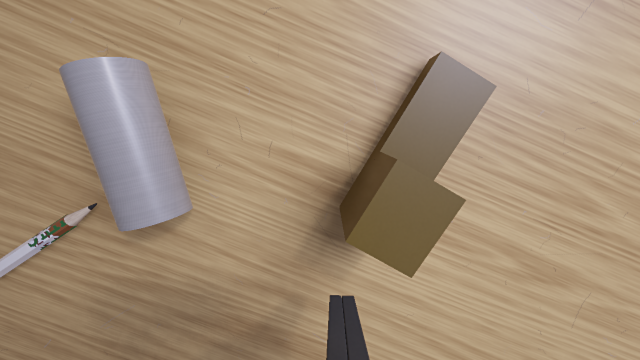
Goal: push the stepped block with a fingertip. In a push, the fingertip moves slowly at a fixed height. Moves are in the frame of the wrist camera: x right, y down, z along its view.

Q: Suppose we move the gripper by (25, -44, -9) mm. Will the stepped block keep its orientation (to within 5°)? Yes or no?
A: Yes

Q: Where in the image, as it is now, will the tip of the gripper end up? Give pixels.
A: (396, 221)

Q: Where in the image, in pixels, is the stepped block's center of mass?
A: (403, 177)
